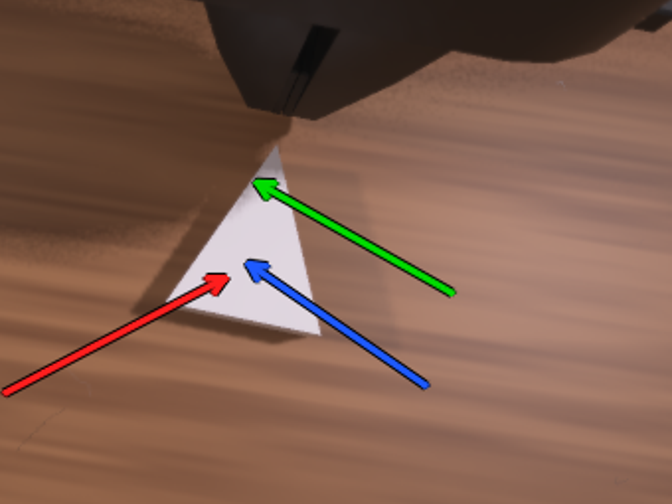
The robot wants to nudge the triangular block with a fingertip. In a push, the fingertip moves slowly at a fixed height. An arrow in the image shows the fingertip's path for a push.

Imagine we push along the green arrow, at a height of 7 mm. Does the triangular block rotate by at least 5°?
Yes.
